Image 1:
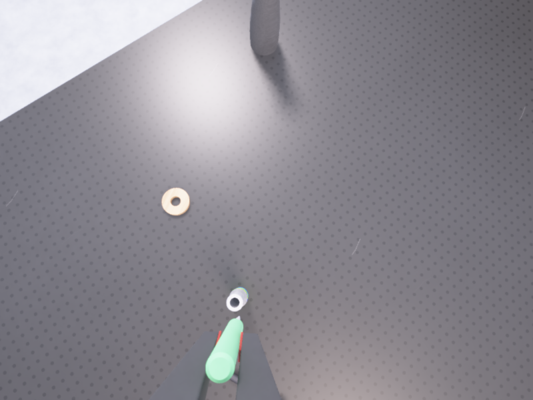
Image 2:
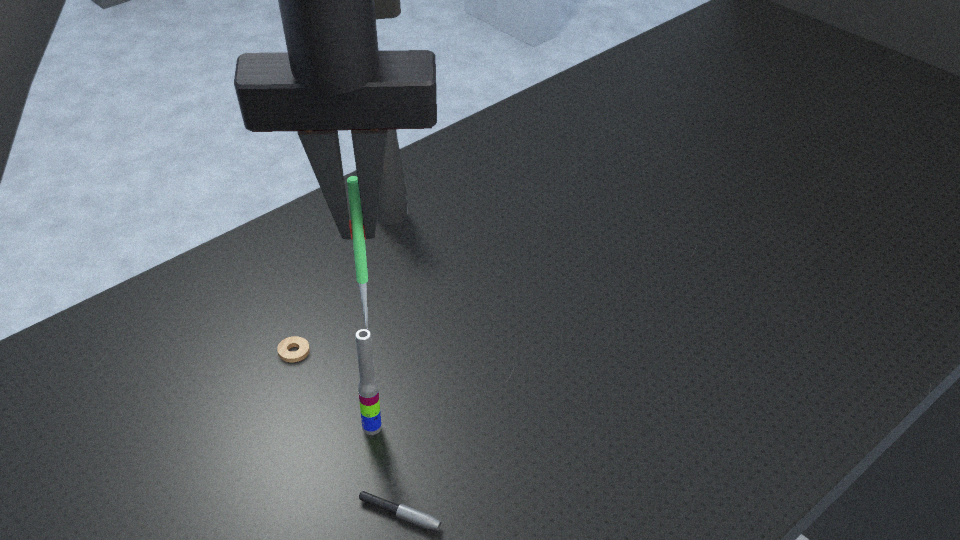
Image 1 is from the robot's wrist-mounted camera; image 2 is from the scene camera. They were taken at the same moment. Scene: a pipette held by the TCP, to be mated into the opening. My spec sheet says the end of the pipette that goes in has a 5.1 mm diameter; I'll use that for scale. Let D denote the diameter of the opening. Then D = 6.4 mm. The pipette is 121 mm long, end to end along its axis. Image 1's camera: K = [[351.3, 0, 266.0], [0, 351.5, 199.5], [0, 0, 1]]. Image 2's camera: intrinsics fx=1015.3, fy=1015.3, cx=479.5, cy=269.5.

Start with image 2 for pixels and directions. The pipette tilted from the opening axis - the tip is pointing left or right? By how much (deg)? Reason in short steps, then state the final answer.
Tip at [366, 329]
50 mm back along its center line: [361, 271]
If it were straight, that would be at [361, 271]
The difference has a component of 0.0 px left
At about 1.61 px/mm, that's 0.0 / 1.61 = 0.0 mm
Its back end leans asin(0.0 / 50) = 0° that way
Answer: 0°
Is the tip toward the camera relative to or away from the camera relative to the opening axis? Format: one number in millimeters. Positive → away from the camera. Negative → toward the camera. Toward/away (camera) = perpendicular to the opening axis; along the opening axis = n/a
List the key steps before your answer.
Tip at [366, 329], opening at [363, 334]
Gap along the axis ≈ 11.5 mm
Pushed straight in, it lands at [368, 341]
Its miss has a component of 7.9 px toward the camera
Scale that way ≈ 1.04 px/mm
Offset = 7.9 / 1.04 = 7.6 mm
Answer: -7.6
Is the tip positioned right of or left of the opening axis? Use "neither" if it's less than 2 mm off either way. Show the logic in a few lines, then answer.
Tip at [366, 329], opening at [363, 334]
Gap along the axis ≈ 11.5 mm
Pushed straight in, it lands at [368, 341]
Its miss has a component of 4.3 px right
Scale that way ≈ 1.51 px/mm
Offset = 4.3 / 1.51 = 2.8 mm
Answer: right
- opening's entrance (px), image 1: [234, 302]
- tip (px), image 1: [239, 317]
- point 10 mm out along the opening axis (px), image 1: [233, 303]
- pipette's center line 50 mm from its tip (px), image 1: [234, 328]
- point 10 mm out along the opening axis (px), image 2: [362, 323]
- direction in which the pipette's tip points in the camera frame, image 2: [-0.01, 0.76, 0.65]
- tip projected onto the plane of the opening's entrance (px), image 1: [239, 315]
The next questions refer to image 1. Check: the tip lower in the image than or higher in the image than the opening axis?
lower
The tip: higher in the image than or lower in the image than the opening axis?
lower
